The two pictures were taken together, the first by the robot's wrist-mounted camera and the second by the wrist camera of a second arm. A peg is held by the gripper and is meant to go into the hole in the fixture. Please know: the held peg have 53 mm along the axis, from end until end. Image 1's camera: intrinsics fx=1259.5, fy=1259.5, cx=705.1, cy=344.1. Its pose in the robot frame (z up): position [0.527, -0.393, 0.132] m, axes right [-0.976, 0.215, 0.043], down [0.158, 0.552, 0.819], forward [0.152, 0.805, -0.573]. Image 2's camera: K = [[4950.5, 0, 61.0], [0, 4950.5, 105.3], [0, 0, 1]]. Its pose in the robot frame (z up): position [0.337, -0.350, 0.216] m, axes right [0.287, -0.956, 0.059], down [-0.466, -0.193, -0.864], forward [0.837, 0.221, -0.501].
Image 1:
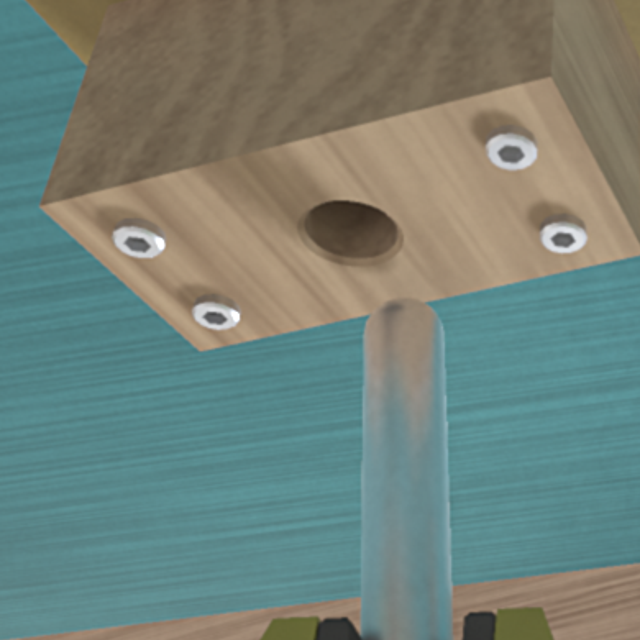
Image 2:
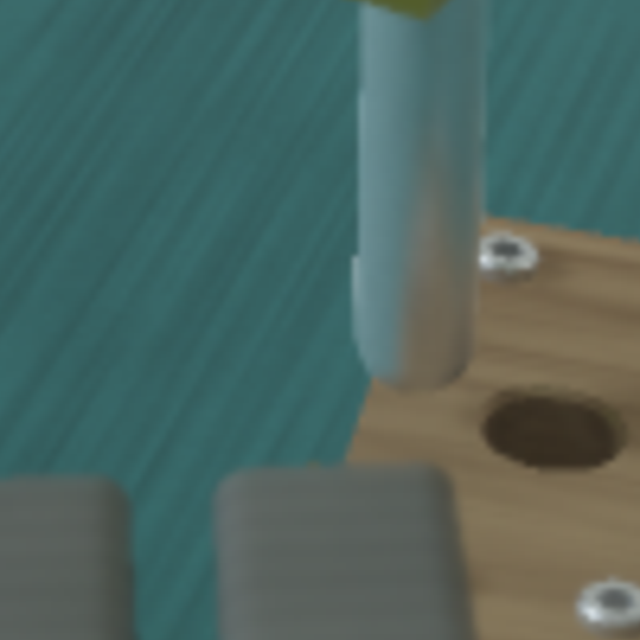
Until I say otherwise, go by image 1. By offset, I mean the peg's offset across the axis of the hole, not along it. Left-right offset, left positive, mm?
-5.2 mm

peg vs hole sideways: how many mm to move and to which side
5.2 mm, left

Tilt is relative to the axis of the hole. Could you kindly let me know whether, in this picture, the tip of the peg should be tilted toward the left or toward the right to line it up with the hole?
The tip should be tilted toward the right.

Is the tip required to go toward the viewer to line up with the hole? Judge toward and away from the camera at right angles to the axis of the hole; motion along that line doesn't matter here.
yes

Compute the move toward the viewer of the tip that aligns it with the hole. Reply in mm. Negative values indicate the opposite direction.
6.1
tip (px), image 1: [403, 305]
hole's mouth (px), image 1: [350, 234]
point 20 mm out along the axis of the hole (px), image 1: [319, 437]
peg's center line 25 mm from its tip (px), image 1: [406, 566]
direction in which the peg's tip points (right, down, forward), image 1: [-0.14, -0.83, 0.54]
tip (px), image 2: [415, 381]
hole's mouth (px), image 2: [552, 427]
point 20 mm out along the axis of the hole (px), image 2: [591, 123]
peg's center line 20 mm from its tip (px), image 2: [423, 87]
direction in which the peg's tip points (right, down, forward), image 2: [0.02, 0.83, 0.56]
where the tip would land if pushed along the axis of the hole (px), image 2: [411, 414]
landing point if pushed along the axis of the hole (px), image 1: [406, 285]

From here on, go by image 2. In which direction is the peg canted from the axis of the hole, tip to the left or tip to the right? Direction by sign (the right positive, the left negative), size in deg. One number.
4

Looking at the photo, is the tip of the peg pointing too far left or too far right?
It's pointing too far right.
